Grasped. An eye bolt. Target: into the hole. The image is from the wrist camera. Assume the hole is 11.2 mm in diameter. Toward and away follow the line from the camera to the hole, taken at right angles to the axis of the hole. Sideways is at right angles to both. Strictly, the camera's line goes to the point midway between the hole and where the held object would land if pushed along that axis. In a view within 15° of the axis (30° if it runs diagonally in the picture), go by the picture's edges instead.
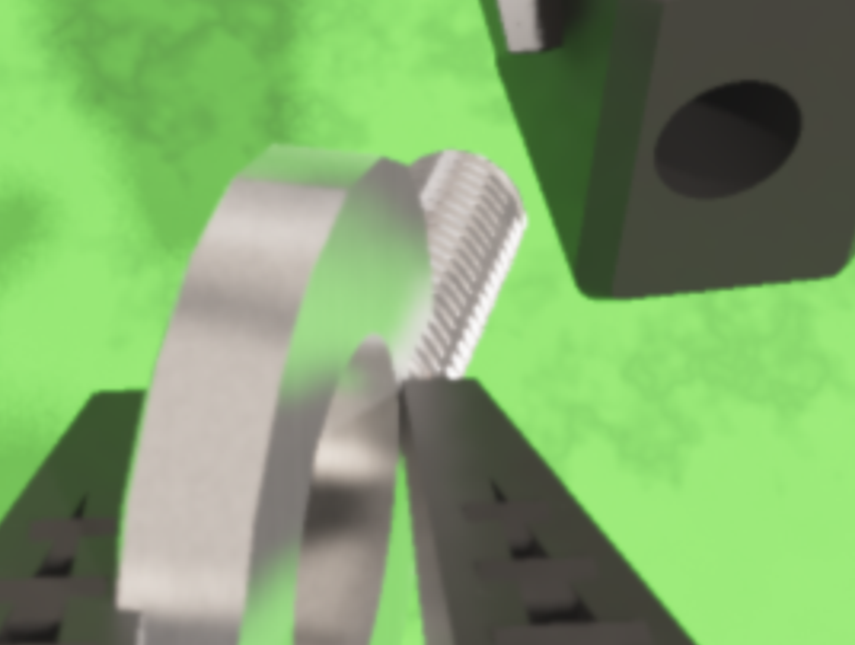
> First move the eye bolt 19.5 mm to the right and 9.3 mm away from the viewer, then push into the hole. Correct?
No. Swing the eye bolt's back end 17° to the right and 26° away from the viewer, pivoting on its tip. Then make that move, and slide it straight in.
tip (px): (457, 212)
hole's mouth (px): (728, 141)
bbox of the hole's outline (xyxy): [653, 80, 802, 199]
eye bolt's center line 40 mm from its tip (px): (301, 522)
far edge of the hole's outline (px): (743, 191)
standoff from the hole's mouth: 5.6 mm
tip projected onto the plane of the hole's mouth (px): (440, 159)
